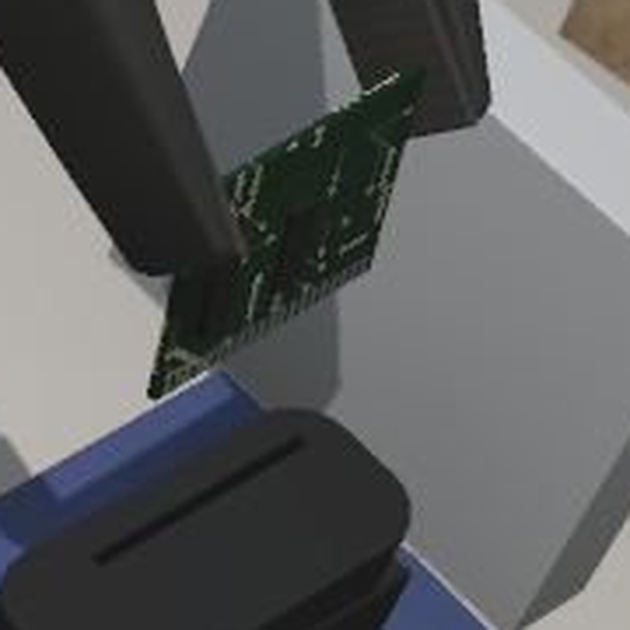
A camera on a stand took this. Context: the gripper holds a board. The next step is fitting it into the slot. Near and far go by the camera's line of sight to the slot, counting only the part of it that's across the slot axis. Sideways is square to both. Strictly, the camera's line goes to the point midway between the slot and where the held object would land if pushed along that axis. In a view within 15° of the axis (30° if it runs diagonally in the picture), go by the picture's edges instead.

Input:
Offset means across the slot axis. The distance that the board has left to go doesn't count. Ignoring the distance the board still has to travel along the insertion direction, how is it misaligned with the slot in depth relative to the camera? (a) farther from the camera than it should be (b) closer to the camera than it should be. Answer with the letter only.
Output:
a
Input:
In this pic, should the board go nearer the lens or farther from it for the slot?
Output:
Nearer
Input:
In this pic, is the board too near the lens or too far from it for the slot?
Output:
Too far
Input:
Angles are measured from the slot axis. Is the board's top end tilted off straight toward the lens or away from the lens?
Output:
Away from the lens, 2 degrees.
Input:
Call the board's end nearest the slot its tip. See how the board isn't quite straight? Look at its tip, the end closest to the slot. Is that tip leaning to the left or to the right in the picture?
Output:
Right
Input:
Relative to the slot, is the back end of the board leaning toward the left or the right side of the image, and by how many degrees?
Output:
Toward the left side, 7 degrees
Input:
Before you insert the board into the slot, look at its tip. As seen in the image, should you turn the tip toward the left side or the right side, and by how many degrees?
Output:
The left side, 7 degrees
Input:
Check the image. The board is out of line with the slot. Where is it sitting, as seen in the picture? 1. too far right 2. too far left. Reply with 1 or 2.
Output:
2
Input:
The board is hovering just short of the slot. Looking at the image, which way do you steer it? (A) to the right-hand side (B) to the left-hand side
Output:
A
